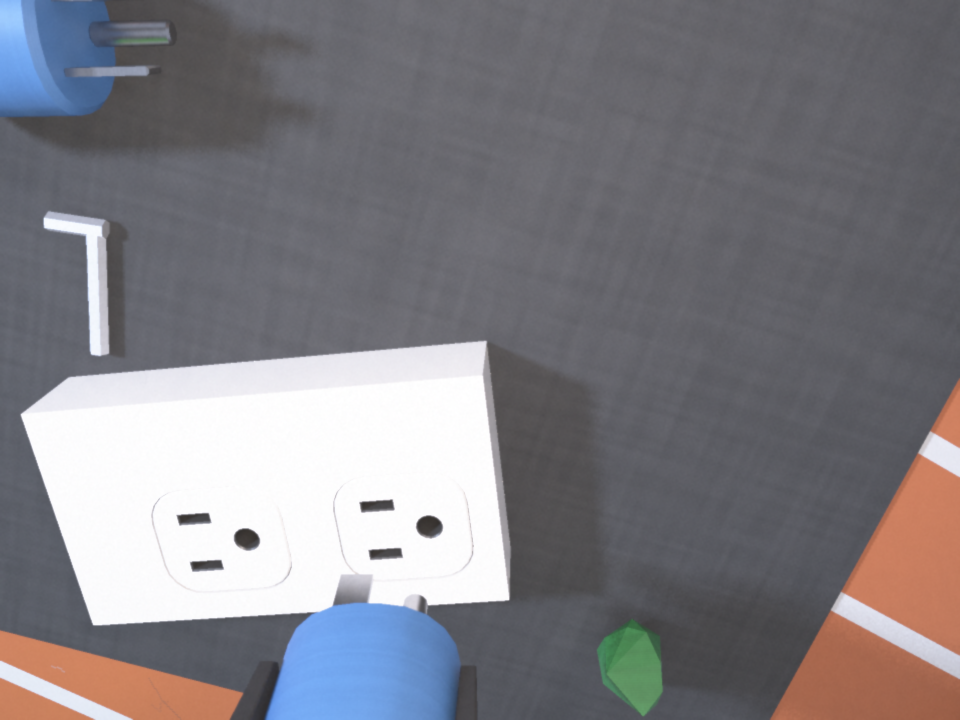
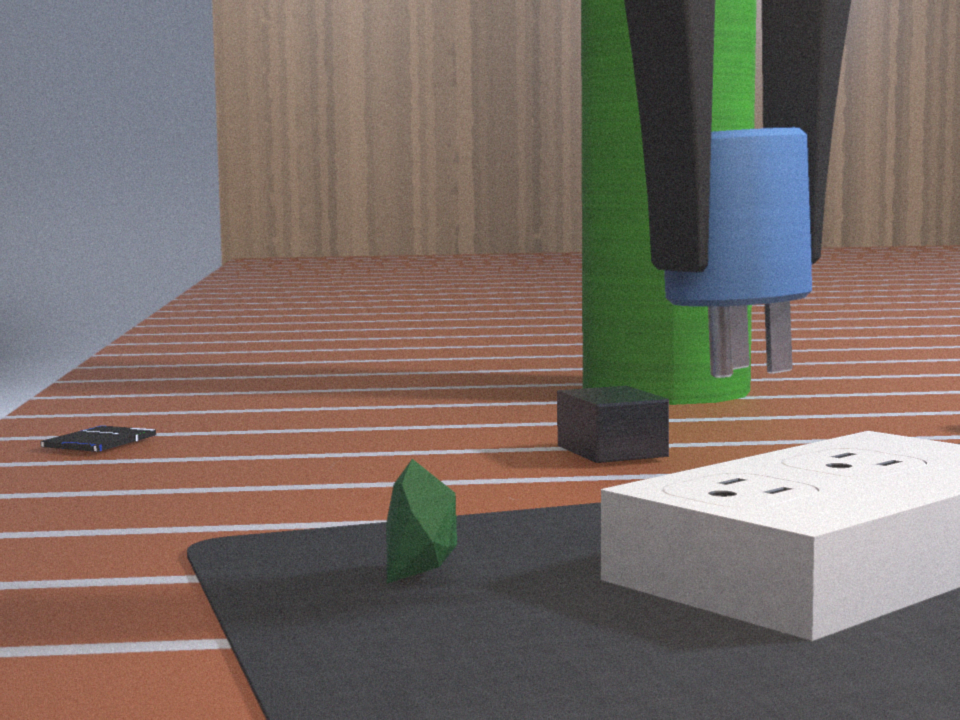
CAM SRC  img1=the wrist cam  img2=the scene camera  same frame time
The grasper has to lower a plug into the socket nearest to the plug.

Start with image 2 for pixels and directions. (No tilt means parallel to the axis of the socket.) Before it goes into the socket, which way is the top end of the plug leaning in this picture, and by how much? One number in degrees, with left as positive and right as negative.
3°
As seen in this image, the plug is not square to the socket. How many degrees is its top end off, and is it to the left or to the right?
3 degrees, to the left
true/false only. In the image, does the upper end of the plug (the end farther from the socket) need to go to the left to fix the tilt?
false
